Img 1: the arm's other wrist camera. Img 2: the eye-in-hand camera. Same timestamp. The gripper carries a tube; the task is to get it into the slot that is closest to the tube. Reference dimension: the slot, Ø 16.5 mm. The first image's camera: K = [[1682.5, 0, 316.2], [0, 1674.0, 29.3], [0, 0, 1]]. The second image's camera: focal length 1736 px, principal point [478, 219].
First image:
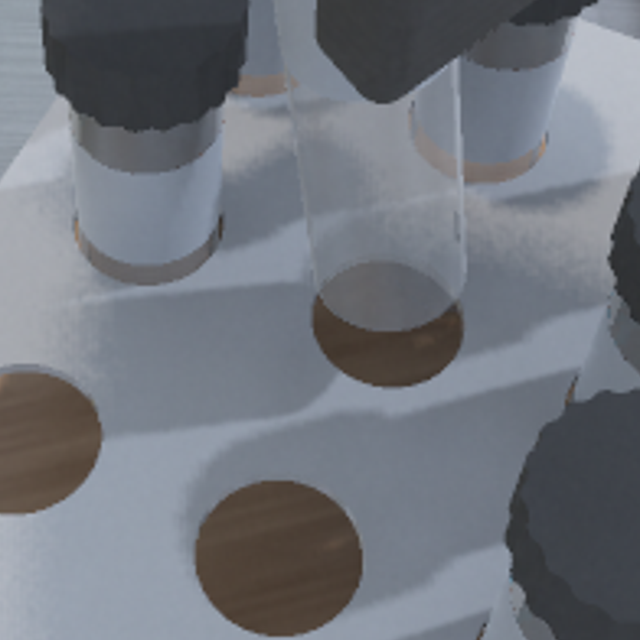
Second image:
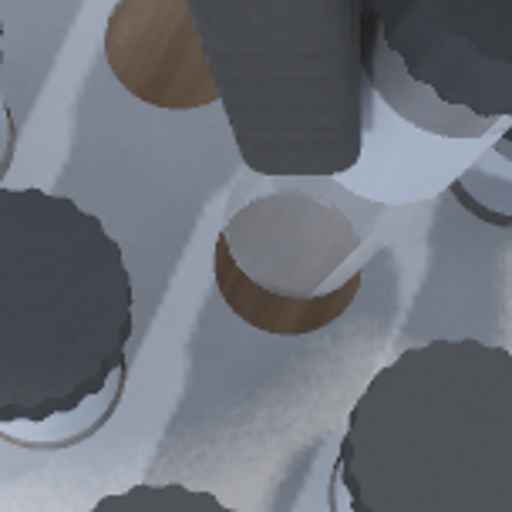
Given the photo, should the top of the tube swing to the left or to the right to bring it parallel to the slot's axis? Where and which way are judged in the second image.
left
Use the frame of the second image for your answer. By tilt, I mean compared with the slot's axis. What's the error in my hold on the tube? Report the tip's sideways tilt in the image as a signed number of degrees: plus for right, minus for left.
-10°
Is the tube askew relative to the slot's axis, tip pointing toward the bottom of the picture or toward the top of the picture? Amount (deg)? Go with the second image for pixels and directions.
3° down
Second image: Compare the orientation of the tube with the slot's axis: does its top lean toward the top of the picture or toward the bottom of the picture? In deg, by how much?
3° up
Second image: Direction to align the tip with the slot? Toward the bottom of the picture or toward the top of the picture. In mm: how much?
1.1 mm down
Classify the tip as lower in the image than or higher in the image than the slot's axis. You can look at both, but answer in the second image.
higher
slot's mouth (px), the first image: [388, 318]
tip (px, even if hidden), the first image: [390, 274]
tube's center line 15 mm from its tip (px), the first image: [381, 179]
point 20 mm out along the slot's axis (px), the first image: [408, 216]
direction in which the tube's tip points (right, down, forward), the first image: [0.09, 0.72, 0.69]
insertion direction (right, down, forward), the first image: [-0.07, 0.64, 0.77]
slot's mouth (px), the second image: [288, 261]
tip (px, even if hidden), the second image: [294, 229]
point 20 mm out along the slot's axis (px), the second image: [301, 215]
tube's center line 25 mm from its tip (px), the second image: [360, 152]
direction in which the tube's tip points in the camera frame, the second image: [-0.34, 0.29, 0.89]
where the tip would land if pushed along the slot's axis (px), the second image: [288, 252]
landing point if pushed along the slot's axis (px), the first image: [380, 324]
